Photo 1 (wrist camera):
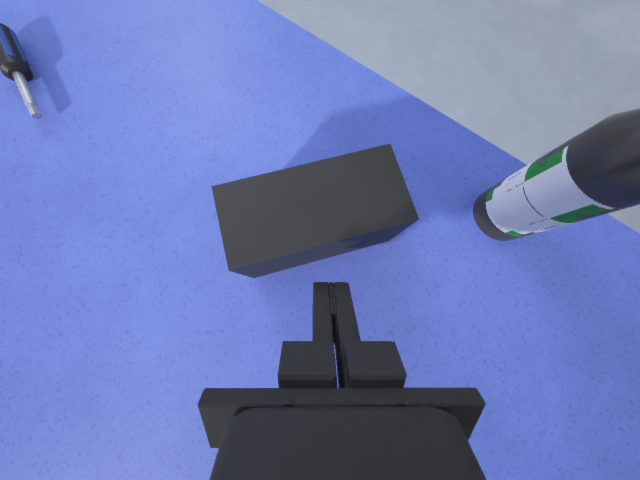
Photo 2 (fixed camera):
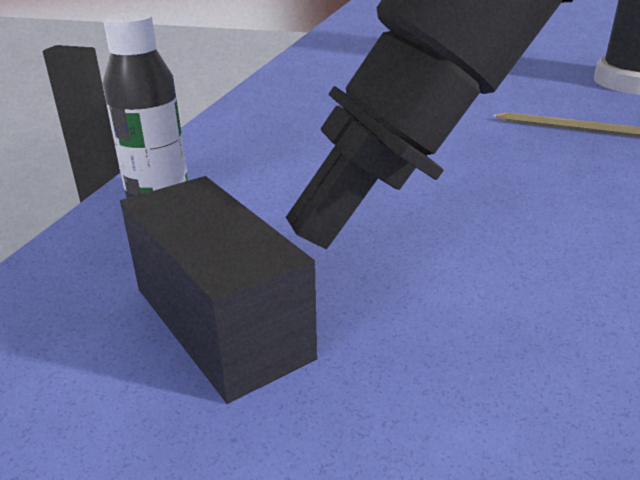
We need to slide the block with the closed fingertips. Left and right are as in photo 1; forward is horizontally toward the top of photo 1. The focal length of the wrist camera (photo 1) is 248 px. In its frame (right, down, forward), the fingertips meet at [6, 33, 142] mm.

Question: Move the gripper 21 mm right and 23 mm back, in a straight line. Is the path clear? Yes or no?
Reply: Yes

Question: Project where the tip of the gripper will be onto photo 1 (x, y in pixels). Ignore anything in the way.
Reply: [369, 339]

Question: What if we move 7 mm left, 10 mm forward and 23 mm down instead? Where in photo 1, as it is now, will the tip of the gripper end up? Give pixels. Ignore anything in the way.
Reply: [317, 282]
